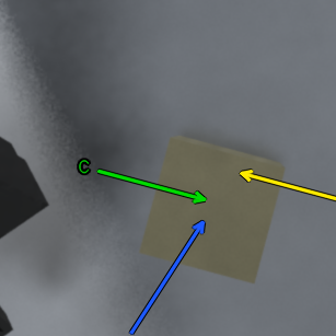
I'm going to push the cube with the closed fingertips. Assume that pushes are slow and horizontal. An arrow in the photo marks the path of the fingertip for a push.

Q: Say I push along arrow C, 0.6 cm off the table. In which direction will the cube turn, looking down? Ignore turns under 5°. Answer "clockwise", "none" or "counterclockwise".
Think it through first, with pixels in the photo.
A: The push goes from [98, 171] to [204, 199].
In the photo, it goes mostly right.
The center of mass is at [214, 204]. Projected to the push's height, it's at [215, 200].
The push's line passes through the center of mass.
Pushing right, through the center of mass, slides it with almost no turn.
Answer: none
